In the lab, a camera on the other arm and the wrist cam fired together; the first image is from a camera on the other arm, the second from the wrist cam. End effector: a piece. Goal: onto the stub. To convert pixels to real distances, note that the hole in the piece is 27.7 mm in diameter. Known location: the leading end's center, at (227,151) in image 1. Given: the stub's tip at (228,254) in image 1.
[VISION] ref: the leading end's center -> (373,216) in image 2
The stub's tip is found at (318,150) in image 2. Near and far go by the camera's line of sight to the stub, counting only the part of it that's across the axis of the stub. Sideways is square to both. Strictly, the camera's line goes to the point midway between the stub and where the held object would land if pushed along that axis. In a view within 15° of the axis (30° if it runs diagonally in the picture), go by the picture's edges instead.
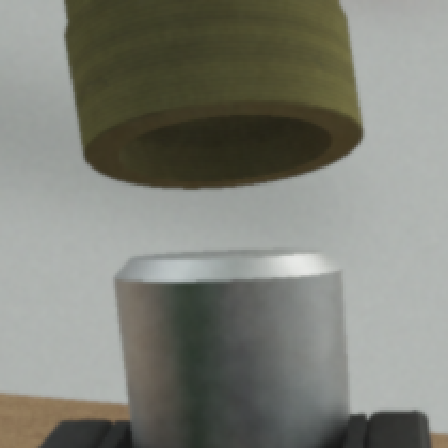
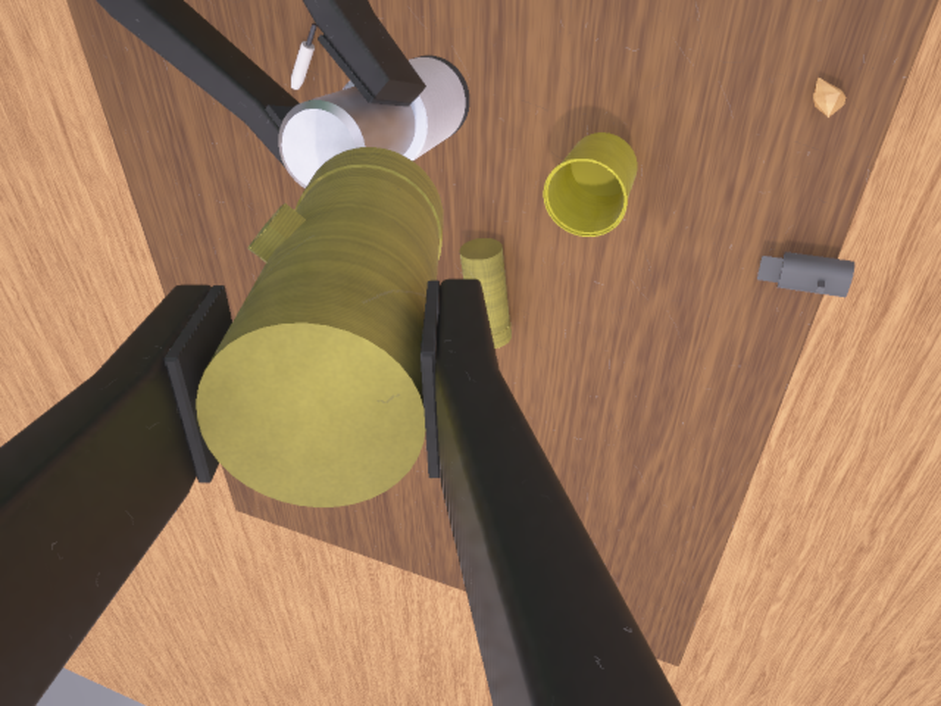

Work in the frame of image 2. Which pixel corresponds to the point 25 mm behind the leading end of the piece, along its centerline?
(362,255)
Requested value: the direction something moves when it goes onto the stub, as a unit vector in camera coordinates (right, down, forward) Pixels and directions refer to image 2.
[0.24, -0.43, 0.87]
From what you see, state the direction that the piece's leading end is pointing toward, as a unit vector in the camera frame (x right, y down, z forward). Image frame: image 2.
[-0.01, -0.52, 0.86]
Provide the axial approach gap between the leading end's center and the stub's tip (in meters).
0.0121
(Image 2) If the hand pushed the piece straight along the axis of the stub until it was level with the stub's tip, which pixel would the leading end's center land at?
(389,204)
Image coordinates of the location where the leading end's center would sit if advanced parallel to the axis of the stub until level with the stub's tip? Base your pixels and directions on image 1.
(236,245)
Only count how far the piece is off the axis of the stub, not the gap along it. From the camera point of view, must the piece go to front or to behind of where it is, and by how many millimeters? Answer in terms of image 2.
To behind, 9.9 mm
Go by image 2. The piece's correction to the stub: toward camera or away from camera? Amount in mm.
Away from camera, 9.9 mm.
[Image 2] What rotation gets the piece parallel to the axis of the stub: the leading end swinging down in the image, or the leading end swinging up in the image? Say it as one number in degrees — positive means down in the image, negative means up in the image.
11.0
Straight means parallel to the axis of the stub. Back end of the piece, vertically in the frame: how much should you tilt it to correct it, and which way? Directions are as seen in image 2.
11.0°, up
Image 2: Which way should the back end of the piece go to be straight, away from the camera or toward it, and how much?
Away from the camera, 10.0 degrees.
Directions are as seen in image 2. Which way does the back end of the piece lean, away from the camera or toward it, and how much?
Toward the camera, 10.0 degrees.
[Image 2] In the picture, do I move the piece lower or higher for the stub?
Move it higher in the picture.
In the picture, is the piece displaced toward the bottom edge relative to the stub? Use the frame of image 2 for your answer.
Yes
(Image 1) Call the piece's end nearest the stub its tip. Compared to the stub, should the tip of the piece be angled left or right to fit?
Left.
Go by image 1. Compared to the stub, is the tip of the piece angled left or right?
Right.
